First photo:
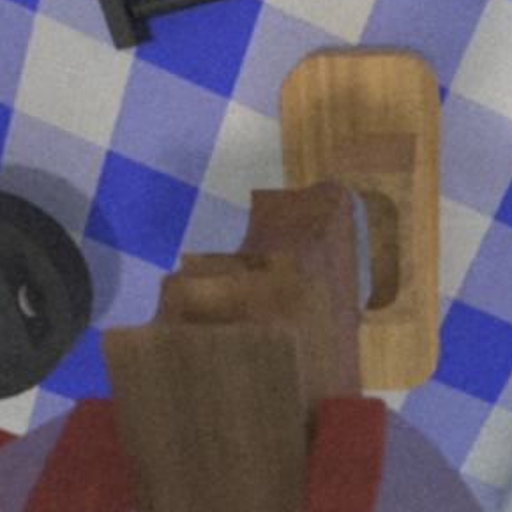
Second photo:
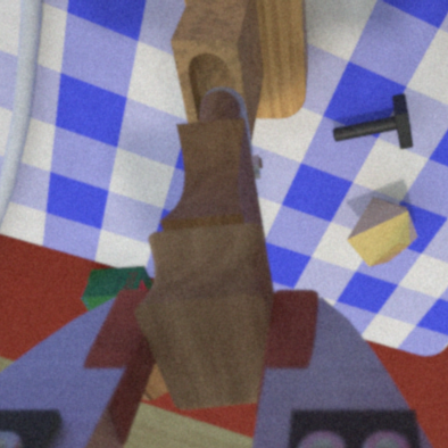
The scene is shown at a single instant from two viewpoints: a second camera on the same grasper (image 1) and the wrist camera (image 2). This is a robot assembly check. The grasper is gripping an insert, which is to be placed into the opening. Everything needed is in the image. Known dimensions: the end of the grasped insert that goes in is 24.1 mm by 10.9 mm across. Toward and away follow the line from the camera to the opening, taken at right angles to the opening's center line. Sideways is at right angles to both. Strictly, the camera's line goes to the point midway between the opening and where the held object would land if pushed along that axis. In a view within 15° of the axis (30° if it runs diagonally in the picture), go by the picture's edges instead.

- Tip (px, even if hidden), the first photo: (340, 249)
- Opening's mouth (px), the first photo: (371, 252)
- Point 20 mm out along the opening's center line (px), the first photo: (365, 284)
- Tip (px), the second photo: (228, 127)
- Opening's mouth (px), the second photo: (213, 97)
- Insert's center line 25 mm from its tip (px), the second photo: (225, 182)
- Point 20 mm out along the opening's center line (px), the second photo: (201, 136)
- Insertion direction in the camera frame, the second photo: [0.00, -0.74, 0.68]
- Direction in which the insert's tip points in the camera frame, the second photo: [-0.10, -0.73, 0.68]
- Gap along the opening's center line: 9.9 mm
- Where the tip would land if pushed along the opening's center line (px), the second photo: (233, 108)
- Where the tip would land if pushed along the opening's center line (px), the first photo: (344, 235)
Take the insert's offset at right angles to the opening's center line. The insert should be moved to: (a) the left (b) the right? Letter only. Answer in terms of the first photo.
b
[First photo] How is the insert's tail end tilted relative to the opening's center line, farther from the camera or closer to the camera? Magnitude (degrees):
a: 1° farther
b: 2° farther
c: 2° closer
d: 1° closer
b
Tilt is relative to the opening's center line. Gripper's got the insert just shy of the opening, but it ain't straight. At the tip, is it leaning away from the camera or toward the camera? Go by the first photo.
Toward
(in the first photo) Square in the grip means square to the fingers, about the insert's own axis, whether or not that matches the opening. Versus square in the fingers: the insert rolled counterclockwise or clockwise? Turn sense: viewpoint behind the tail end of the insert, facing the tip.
Counterclockwise
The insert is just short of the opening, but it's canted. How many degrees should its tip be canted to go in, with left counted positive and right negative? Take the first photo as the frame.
+5°
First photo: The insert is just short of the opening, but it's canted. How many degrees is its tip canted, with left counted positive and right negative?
-5°
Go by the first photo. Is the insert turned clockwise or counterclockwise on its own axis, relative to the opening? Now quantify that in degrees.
2° counterclockwise
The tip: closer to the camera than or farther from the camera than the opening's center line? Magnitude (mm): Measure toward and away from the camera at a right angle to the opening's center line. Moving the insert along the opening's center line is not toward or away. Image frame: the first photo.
2.0 mm closer
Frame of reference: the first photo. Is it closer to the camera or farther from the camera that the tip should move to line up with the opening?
Farther
